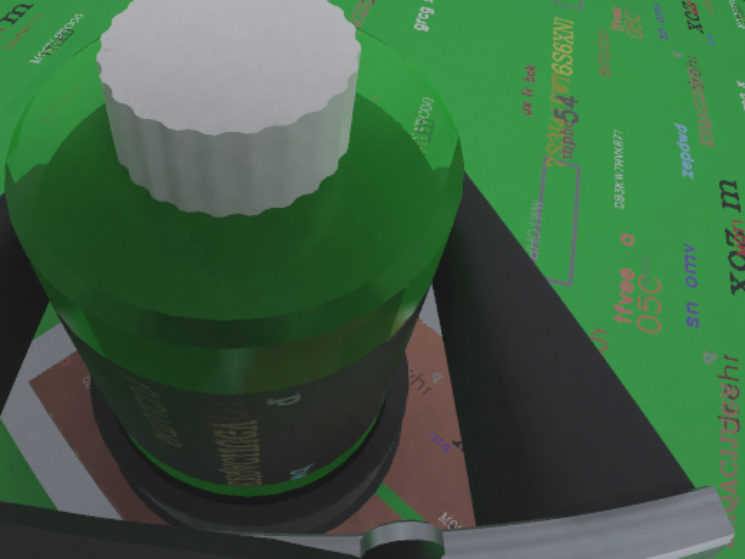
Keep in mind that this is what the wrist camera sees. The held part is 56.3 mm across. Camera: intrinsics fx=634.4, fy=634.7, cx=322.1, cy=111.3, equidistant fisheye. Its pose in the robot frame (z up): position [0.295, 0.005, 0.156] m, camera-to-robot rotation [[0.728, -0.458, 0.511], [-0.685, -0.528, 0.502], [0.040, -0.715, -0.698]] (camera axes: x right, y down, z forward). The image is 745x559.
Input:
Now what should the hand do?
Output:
It's lined up and straight, so slide it straight in.

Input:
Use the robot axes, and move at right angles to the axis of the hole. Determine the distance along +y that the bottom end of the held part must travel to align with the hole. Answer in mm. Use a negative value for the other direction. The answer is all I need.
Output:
-0.1

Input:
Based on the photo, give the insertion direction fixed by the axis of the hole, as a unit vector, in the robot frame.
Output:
[0.00, 0.00, -1.00]

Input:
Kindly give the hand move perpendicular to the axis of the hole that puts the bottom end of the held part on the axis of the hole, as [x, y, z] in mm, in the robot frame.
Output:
[-0.2, -0.1, 0.0]

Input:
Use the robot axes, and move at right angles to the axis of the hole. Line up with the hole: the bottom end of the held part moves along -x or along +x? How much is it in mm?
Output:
0.2 mm -x
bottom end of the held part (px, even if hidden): (247, 365)
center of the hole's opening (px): (247, 368)
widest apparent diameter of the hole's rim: 279 px
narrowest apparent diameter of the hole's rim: 252 px
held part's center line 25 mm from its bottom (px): (242, 306)
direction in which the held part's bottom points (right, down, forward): [-0.07, 0.73, 0.68]
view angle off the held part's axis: 24°
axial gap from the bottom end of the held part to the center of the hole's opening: 1.1 mm
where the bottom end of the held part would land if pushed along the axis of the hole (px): (247, 367)
